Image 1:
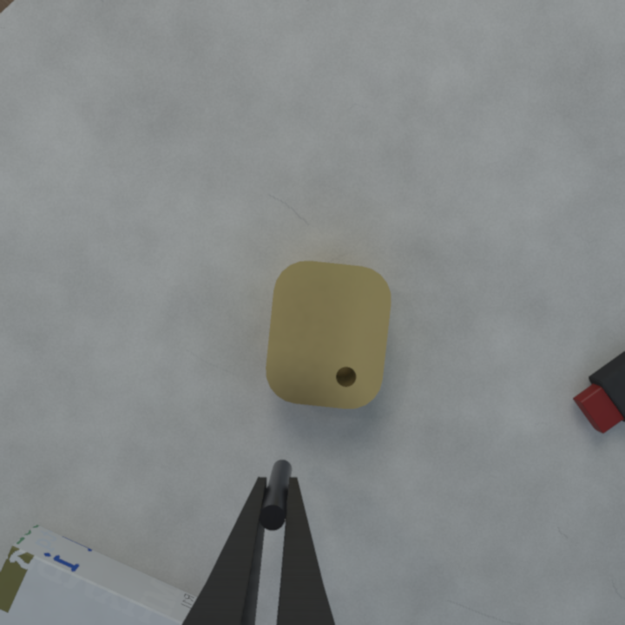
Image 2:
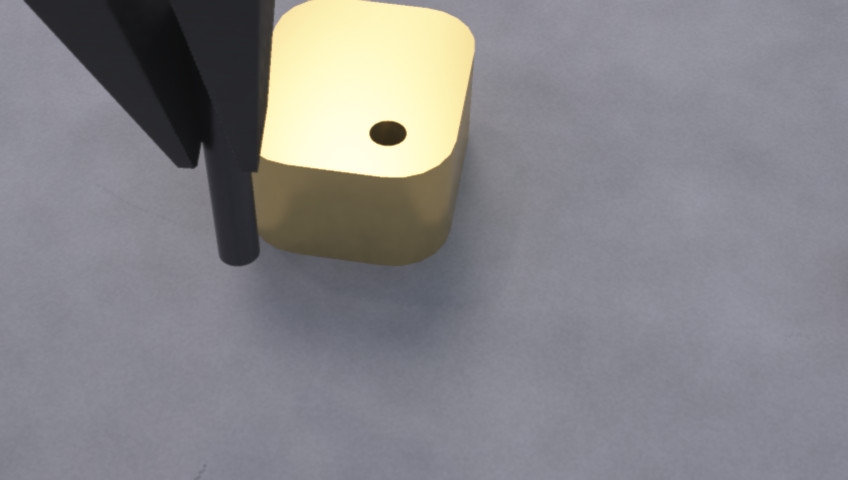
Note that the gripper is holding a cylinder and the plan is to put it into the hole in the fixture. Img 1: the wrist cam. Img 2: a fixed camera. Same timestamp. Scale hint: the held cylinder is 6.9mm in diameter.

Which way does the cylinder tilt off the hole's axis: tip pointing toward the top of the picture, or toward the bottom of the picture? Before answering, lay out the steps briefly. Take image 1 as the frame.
Tip at (282, 469)
30 mm back along its center line: (276, 495)
If it were straight, that would be at (276, 502)
The difference has a component of 7.2 px toward the top of the picture
At about 3.31 px/mm, that's 7.2 / 3.31 = 2.2 mm
Its rear end leans asin(2.2 / 30) = 4° that way, so its tip points toward the bottom of the picture
Answer: Down
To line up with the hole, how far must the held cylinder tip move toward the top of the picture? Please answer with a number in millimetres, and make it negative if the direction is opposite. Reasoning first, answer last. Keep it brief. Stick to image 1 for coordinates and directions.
Tip at (282, 469), hole at (346, 376)
Gap along the axis ≈ 1.7 mm
Pushed straight in, it lands at (282, 467)
Its miss has a component of 90.8 px toward the bottom of the picture
Scale that way ≈ 2.82 px/mm
Offset = 90.8 / 2.82 = 32.2 mm
Answer: 32.2
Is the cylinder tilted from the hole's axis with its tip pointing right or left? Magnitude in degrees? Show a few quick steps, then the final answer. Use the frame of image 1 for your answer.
Tip at (282, 469)
30 mm back along its center line: (276, 495)
If it were straight, that would be at (276, 502)
The difference has a component of 0.1 px right
At about 3.38 px/mm, that's 0.1 / 3.38 = 0.0 mm
Its rear end leans asin(0.0 / 30) = 0° that way
Answer: 0°
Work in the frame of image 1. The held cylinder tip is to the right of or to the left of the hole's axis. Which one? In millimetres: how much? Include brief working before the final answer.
Tip at (282, 469), hole at (346, 376)
Gap along the axis ≈ 1.7 mm
Pushed straight in, it lands at (282, 467)
Its miss has a component of 63.6 px left
Scale that way ≈ 2.85 px/mm
Offset = 63.6 / 2.85 = 22.3 mm
Answer: Left, 22.3 mm
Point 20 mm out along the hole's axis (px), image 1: (349, 387)
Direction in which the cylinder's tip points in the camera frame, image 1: [0.00, 0.02, 1.00]
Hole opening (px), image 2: (387, 133)
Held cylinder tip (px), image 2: (239, 251)
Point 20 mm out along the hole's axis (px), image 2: (387, 48)
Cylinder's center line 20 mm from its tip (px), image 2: (227, 159)
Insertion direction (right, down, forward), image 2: [-0.02, 0.66, 0.75]
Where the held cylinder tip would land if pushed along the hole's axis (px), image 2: (240, 258)
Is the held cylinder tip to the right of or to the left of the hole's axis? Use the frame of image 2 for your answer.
Left
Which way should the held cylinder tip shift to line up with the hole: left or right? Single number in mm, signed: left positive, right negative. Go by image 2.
-27.3
